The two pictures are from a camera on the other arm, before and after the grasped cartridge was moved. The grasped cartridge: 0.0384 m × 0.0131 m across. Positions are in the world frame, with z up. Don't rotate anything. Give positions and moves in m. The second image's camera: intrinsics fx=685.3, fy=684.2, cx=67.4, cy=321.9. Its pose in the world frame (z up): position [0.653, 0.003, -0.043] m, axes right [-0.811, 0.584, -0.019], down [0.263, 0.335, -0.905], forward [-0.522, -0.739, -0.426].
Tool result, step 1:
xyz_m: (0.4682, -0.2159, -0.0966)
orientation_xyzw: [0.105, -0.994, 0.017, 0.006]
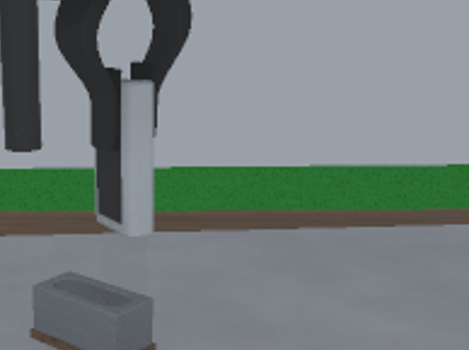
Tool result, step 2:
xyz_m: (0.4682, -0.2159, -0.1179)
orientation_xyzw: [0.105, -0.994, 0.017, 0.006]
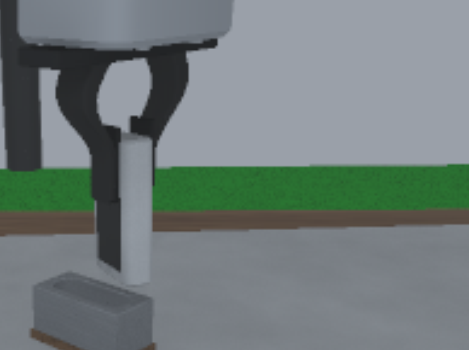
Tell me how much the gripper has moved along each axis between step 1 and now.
(0.0000, 0.0000, -0.0213)
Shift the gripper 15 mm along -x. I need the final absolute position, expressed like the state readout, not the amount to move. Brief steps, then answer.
Now at (0.4682, -0.2159, -0.1179)
Move by (-0.0150, 0.0000, 0.0000)
x: 0.4682 - 0.0150 = 0.4532
y: -0.2159 + 0.0000 = -0.2159
z: -0.1179 + 0.0000 = -0.1179
Answer: (0.4532, -0.2159, -0.1179)
